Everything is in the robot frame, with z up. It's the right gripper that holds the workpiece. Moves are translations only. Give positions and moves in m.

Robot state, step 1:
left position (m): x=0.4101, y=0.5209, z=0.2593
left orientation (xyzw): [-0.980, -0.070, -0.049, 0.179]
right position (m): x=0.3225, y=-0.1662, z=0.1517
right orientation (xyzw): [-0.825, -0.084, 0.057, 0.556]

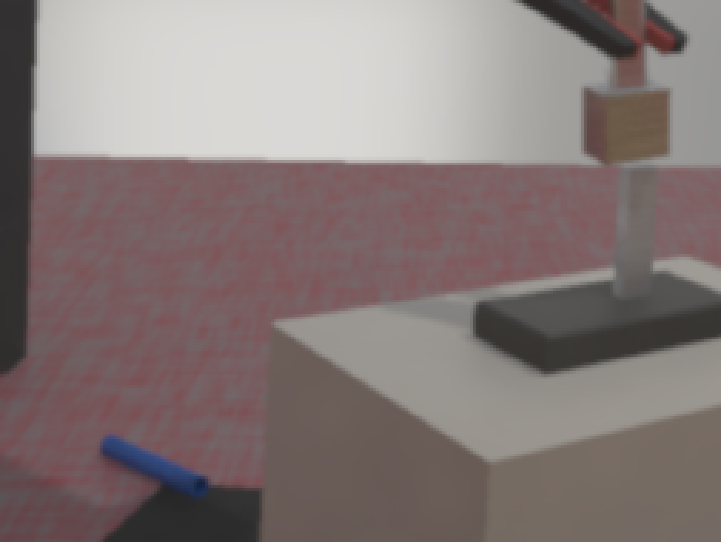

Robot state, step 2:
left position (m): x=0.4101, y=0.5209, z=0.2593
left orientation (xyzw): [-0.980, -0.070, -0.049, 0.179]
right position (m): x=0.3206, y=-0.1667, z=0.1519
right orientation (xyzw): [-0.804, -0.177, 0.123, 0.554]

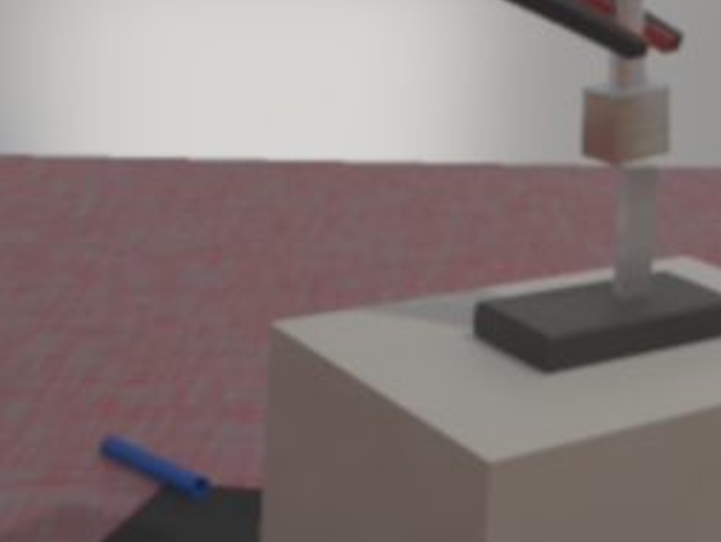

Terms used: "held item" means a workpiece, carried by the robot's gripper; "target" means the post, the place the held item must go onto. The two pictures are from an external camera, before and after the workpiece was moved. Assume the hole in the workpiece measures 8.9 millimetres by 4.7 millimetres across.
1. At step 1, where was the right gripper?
x=0.3225, y=-0.1662, z=0.1517
